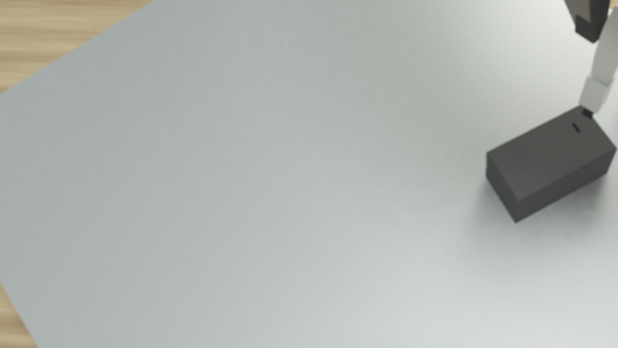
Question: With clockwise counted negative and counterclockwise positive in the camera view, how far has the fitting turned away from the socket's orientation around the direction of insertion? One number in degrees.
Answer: +25.6°

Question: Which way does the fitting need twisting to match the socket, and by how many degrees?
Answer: Clockwise, 25.6°

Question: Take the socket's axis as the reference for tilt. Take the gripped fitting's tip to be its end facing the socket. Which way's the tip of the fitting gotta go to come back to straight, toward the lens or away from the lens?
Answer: Away

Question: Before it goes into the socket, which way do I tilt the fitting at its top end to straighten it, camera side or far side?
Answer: Camera side

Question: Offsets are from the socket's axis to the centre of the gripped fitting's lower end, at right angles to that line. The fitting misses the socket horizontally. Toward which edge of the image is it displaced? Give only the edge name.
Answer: right

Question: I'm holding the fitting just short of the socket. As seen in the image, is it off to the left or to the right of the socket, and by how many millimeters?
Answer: To the right, 2.8 mm

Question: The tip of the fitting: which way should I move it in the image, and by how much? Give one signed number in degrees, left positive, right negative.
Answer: -2.3°

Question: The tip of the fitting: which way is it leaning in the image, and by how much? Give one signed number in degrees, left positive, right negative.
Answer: 2.3°
